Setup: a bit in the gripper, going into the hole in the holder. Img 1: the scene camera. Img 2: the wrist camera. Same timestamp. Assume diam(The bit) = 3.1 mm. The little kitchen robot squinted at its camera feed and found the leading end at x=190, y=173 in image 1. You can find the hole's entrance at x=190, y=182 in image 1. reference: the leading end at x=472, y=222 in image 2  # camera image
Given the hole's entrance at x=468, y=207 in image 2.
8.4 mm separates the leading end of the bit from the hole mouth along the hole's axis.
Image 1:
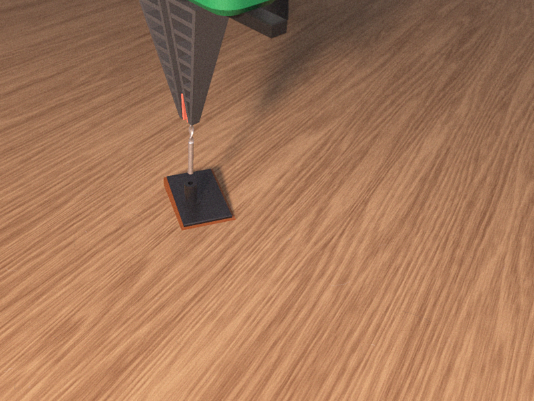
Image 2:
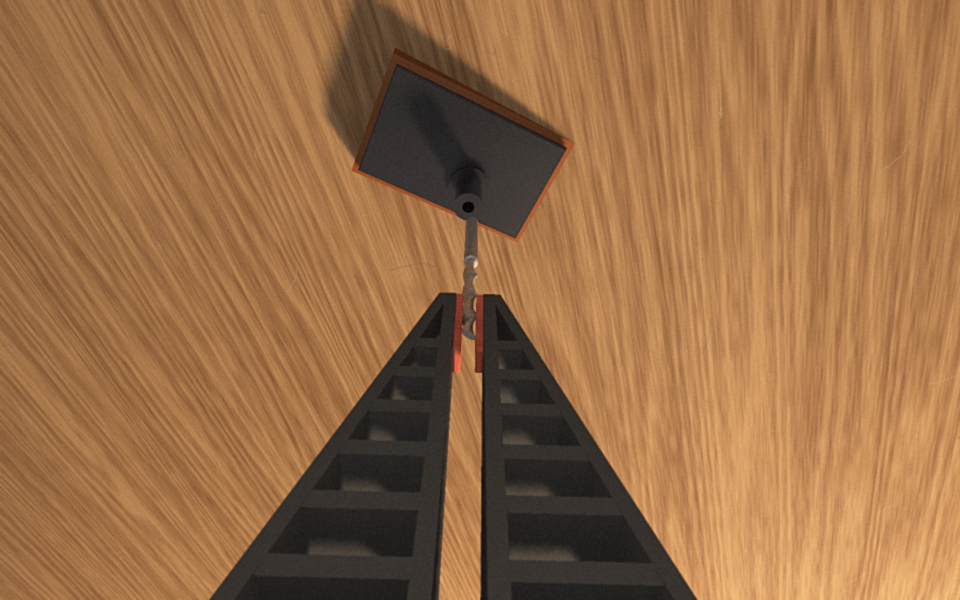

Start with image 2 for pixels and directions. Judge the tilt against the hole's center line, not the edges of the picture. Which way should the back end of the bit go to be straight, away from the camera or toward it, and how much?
Away from the camera, 3 degrees.
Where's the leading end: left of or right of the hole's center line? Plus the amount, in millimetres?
right, 1.1 mm
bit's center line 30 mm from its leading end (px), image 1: x=191, y=130
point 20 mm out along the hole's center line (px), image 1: x=189, y=156
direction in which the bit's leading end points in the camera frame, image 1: [-0.10, 0.78, 0.62]
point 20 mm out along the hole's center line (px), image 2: x=466, y=242
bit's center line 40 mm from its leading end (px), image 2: x=469, y=305
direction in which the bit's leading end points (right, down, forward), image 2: [0.00, -0.51, 0.86]
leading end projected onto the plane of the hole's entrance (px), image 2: x=472, y=208
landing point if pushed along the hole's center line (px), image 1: x=191, y=184
